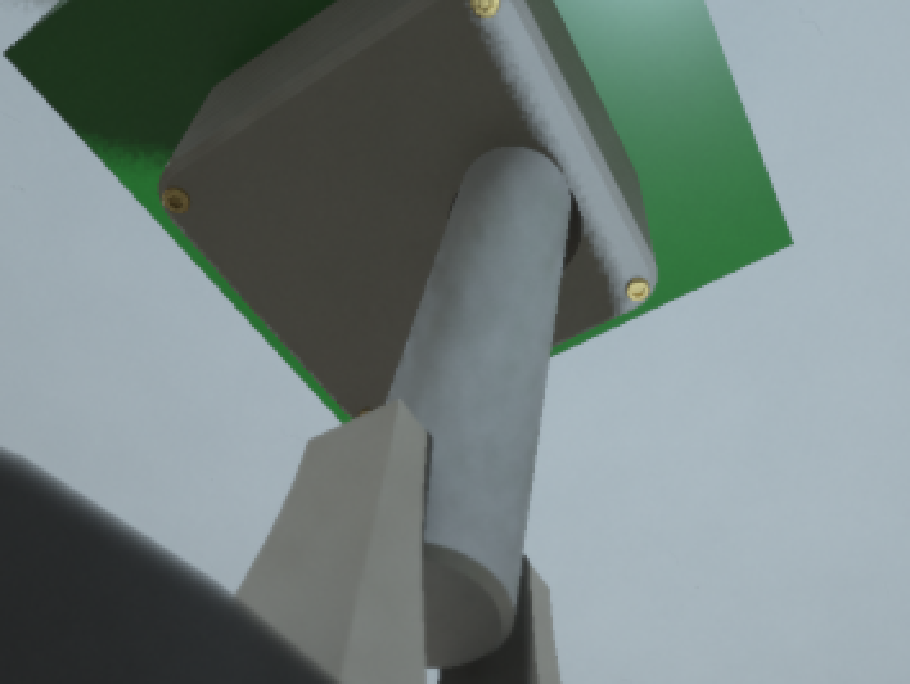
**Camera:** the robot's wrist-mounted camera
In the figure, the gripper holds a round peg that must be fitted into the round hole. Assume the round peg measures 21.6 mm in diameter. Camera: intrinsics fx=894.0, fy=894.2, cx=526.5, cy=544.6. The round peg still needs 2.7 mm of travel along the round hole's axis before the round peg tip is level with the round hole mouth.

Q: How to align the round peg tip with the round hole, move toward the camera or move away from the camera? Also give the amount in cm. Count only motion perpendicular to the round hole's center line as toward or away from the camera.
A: away, 0.7 cm

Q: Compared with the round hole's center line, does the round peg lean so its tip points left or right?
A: right

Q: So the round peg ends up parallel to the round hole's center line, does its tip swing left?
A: yes

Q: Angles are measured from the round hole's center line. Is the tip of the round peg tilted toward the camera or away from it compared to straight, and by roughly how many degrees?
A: Away from the camera, 2°

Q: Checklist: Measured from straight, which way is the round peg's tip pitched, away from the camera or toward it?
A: The tip is pitched 2° away from the camera.
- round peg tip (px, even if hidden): (515, 199)
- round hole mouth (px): (514, 228)
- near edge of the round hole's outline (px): (515, 161)
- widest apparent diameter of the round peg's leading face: 99 px
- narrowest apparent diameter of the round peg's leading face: 93 px
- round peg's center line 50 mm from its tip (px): (482, 340)
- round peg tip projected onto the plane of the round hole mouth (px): (515, 193)
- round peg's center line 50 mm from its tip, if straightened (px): (515, 350)
